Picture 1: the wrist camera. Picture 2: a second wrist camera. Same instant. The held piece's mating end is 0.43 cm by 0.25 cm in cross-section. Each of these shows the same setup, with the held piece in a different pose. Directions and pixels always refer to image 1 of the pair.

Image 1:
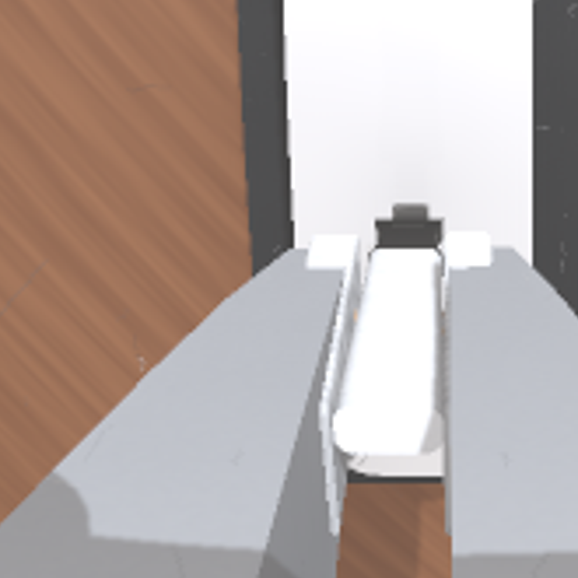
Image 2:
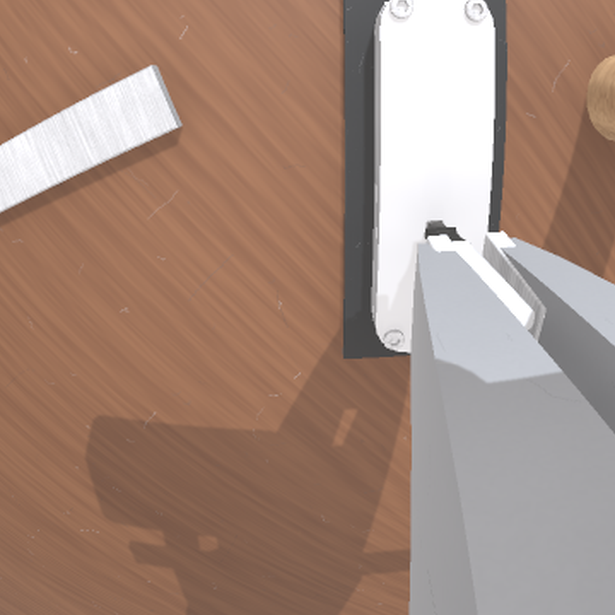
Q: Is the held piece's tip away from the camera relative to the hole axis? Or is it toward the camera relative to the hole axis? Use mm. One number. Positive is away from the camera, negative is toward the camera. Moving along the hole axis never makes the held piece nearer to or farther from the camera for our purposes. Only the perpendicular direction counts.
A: 0
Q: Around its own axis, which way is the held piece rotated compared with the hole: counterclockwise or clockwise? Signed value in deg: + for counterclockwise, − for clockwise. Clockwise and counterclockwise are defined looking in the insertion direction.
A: 0
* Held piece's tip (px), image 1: (410, 215)
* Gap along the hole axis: 0 mm

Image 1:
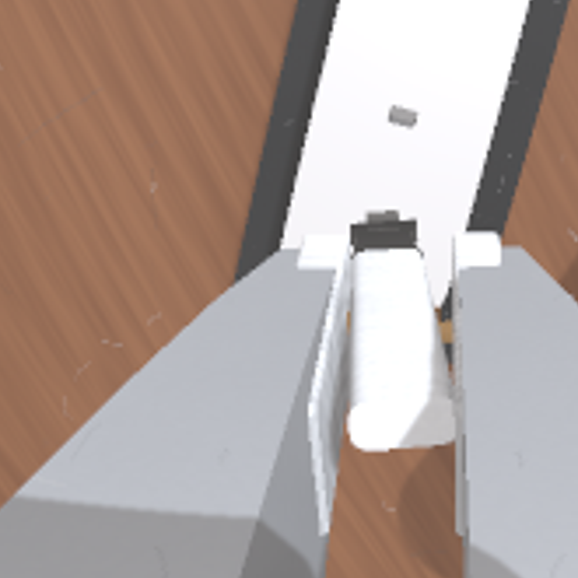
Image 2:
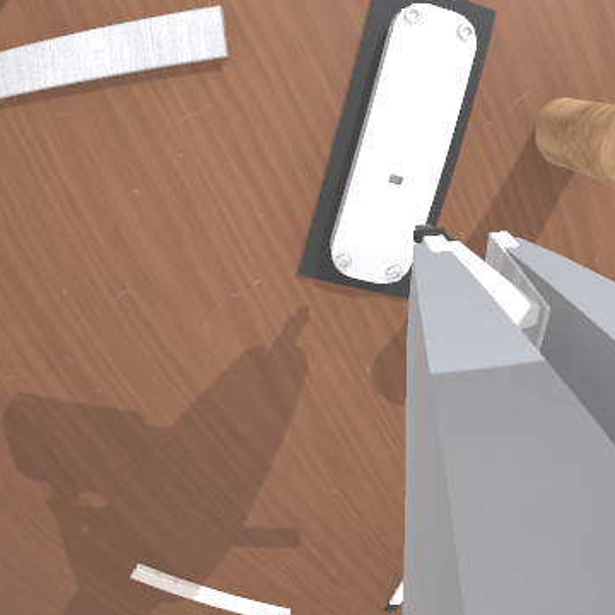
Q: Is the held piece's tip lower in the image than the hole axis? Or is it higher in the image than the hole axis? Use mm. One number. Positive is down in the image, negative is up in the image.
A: 4
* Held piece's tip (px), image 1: (382, 219)
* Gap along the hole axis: 45 mm

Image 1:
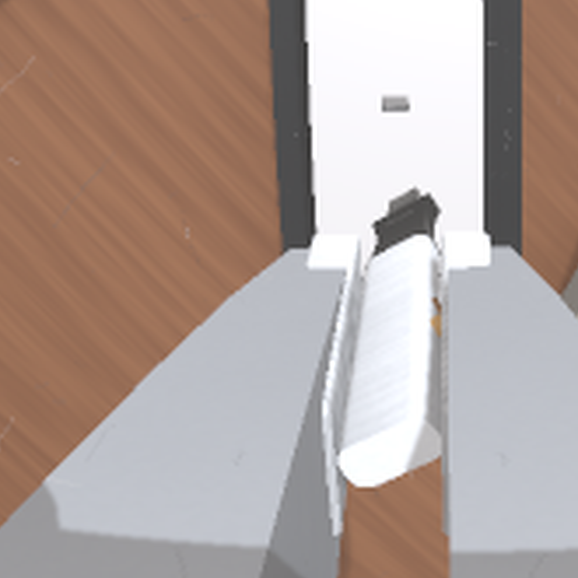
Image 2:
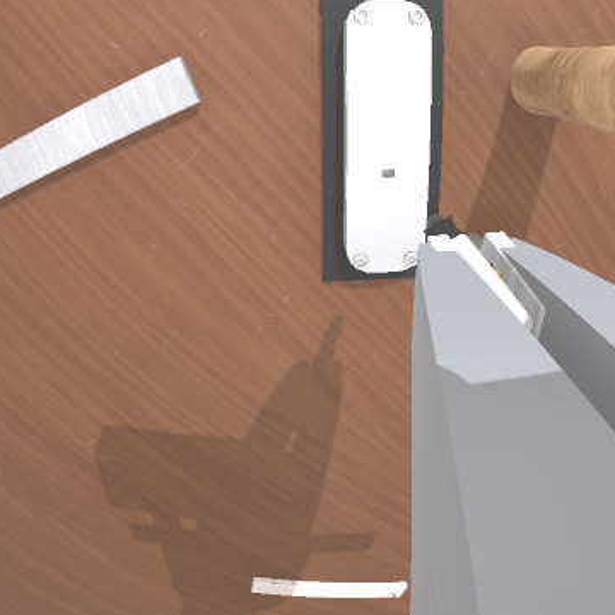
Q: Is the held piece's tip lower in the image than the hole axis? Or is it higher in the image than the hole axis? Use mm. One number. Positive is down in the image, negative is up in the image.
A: 0
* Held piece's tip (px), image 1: (407, 200)
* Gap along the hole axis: 52 mm
